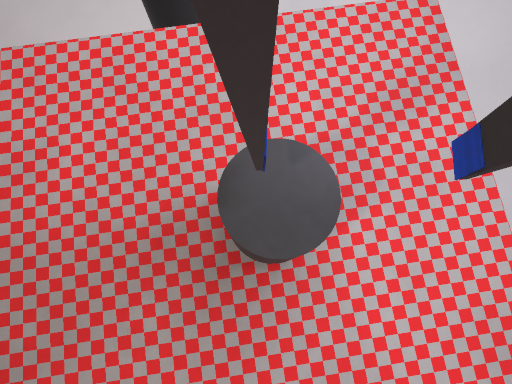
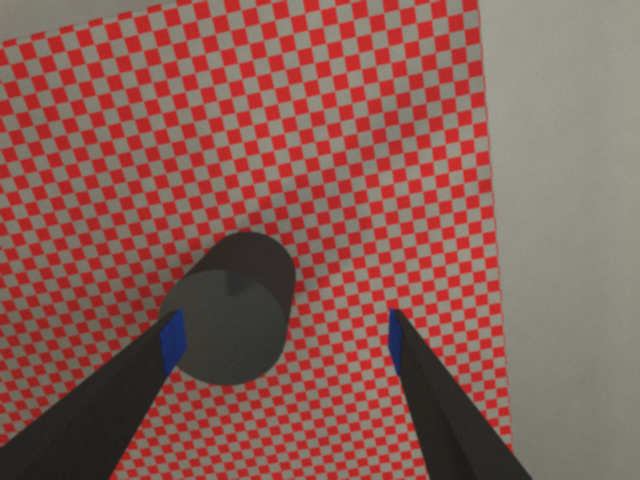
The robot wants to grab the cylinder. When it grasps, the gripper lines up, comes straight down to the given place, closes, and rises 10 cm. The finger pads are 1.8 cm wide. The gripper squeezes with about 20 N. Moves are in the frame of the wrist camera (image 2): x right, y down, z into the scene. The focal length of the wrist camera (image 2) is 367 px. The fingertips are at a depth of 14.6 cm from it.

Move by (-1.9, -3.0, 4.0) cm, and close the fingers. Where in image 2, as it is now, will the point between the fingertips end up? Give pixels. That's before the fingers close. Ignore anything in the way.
(255, 250)

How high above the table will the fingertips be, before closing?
4.7 cm

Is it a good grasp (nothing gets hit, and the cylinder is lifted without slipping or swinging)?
No.
